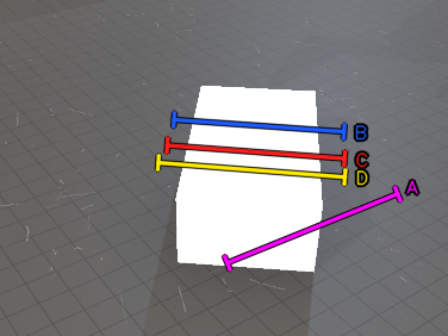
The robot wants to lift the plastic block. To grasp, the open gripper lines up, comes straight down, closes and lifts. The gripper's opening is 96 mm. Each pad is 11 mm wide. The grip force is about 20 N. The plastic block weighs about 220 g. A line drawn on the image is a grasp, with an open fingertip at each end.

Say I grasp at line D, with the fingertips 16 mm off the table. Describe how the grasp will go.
It's held firmly, and lifts cleanly.
